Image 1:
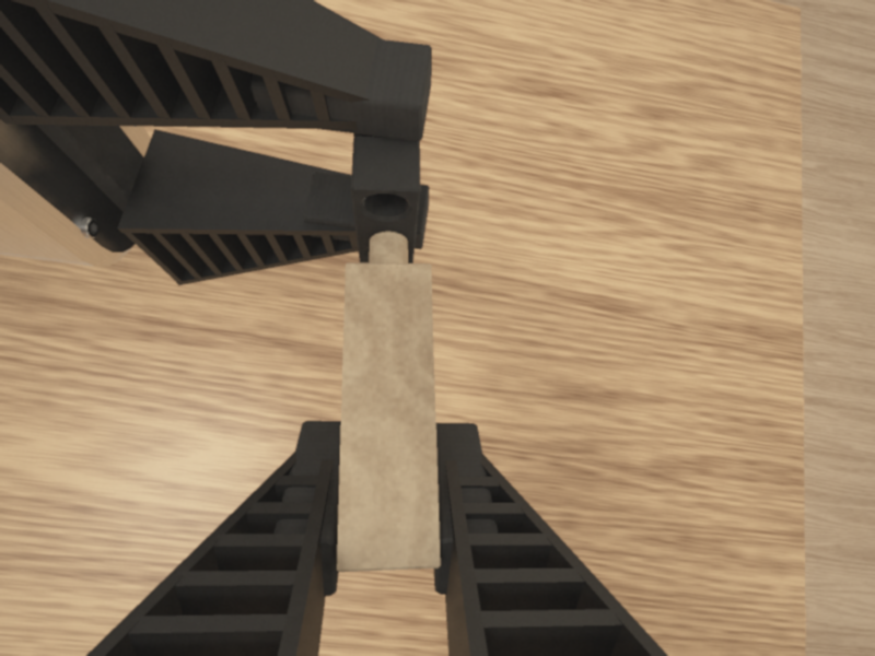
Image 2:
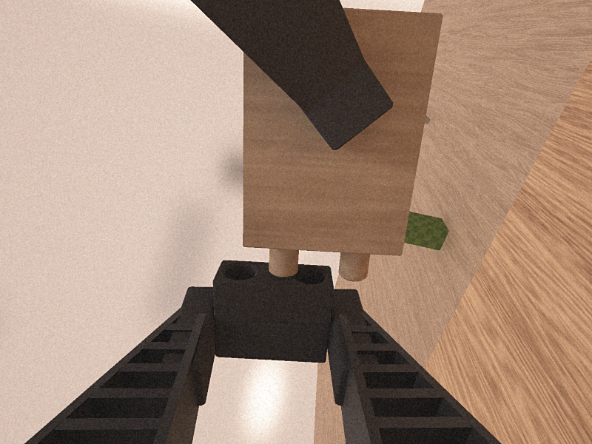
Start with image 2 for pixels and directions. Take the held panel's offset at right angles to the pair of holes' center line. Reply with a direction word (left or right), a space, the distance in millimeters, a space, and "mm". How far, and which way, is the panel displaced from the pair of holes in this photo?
right 12 mm
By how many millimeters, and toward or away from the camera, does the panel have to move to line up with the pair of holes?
1 mm toward the camera.
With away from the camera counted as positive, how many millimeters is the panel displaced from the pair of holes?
1 mm
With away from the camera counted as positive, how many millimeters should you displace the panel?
-1 mm
